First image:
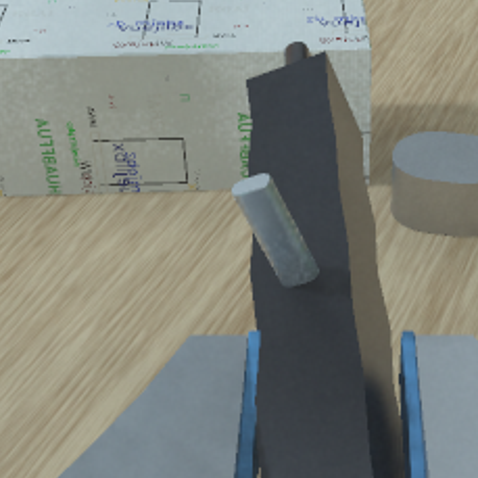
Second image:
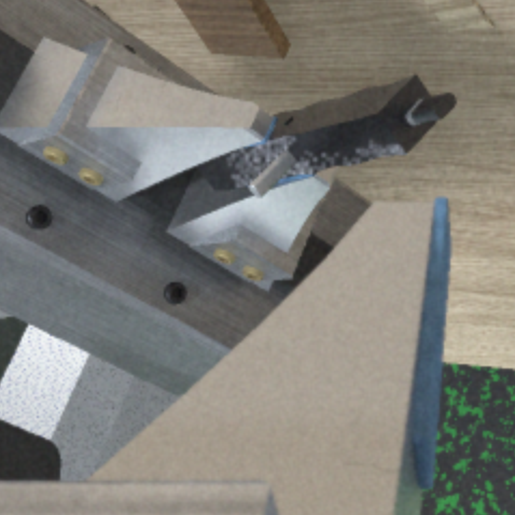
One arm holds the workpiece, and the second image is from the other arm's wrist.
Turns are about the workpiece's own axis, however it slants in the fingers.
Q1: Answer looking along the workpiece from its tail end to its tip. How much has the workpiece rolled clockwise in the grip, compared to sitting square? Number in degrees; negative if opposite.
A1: -20
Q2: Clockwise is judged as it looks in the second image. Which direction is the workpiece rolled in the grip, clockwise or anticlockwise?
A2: Clockwise
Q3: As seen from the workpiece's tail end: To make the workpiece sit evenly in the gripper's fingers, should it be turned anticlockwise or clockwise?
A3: Clockwise
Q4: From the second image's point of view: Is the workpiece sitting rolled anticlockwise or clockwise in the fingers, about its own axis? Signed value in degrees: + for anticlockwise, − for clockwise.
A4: -20
